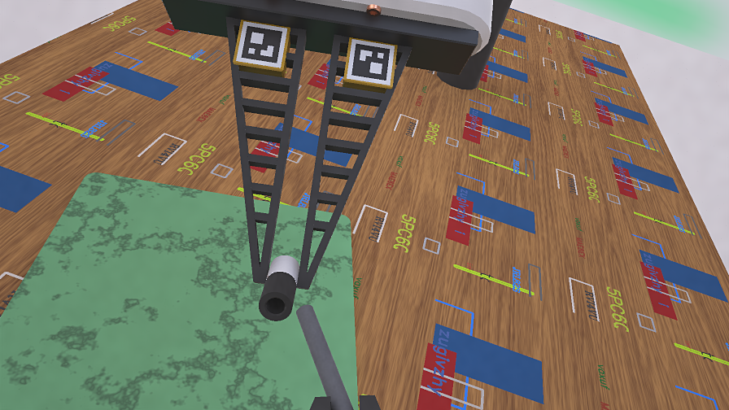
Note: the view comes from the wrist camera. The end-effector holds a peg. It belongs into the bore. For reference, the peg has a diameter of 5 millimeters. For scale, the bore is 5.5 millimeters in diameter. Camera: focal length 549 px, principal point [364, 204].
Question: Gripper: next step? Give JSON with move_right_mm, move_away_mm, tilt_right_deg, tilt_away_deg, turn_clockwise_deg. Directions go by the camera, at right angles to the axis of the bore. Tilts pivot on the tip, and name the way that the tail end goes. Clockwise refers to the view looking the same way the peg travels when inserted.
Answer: {"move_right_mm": -8.4, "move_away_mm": 2.4, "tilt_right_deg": -26, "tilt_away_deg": -19, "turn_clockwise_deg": 0}
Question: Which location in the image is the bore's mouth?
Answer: [275, 306]
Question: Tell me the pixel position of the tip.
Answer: [304, 310]
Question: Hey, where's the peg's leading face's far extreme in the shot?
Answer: [302, 316]
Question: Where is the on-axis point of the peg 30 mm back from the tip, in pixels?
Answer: [340, 404]
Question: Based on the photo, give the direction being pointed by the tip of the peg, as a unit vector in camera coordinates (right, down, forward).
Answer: [-0.37, -0.66, 0.66]
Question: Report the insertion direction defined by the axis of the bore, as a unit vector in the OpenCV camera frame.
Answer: [-0.02, -0.36, 0.93]
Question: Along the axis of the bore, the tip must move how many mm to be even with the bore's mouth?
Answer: 3.0 mm
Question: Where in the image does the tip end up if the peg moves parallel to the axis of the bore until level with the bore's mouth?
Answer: [305, 305]
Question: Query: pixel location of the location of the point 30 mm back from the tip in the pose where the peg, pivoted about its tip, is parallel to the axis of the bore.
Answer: [293, 379]
